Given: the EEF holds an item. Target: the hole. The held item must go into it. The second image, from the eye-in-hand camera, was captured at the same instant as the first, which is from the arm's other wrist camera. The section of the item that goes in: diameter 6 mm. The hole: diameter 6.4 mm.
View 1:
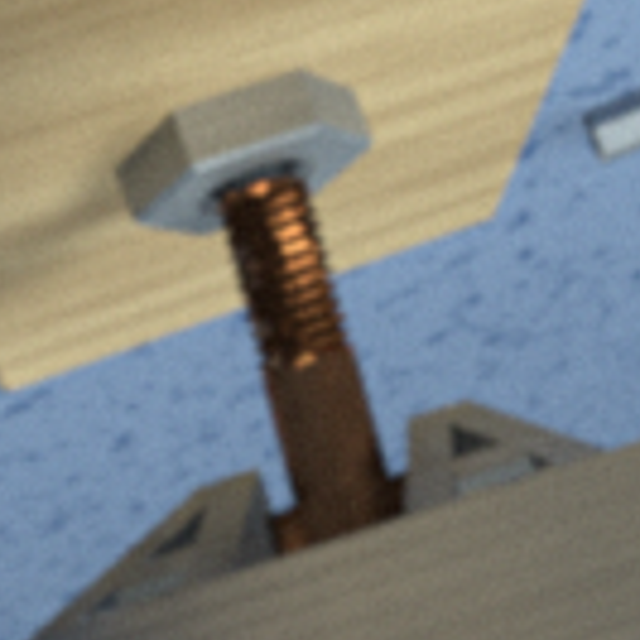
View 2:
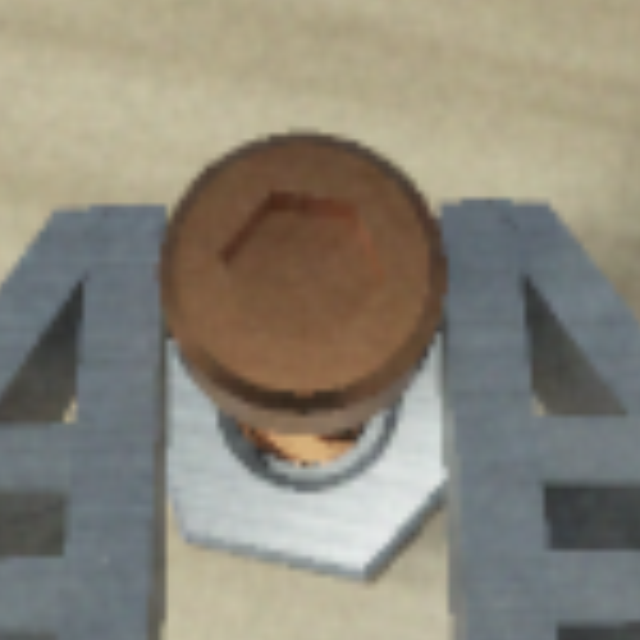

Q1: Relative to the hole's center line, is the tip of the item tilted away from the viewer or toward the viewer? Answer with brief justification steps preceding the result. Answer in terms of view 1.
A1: If it were straight, the item would be seen about 73° from end-on
It's seen about 76° from end-on
Its back end leans 76 - 73 = 3° away from the viewer, so its tip points toward the viewer
So: toward
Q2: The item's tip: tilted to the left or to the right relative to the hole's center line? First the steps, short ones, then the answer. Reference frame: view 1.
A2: Tip at (262, 192)
20 mm back along its center line: (351, 522)
If it were straight, that would be at (377, 510)
The difference has a component of 29.0 px to the left
At about 17.84 px/mm, that's 29.0 / 17.84 = 1.6 mm
Its back end leans asin(1.6 / 20) = 5° that way, so its tip points to the right
So: right
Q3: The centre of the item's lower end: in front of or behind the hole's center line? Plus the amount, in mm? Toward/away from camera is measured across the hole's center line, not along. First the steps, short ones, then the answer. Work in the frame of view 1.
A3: Tip at (262, 192), hole at (257, 186)
Gap along the axis ≈ 0.4 mm
Pushed straight in, it lands at (259, 186)
Its miss has a component of 0.5 px away from the viewer
Scale that way ≈ 4.86 px/mm
Offset = 0.5 / 4.86 = 0.1 mm
So: behind, 0.1 mm
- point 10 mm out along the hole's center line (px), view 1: (313, 339)
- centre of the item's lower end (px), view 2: (304, 395)
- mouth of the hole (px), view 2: (308, 398)
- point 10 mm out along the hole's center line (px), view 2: (284, 365)
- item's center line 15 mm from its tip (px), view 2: (303, 320)
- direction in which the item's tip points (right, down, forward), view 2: [0.02, 0.20, 0.98]
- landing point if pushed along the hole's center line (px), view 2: (305, 396)
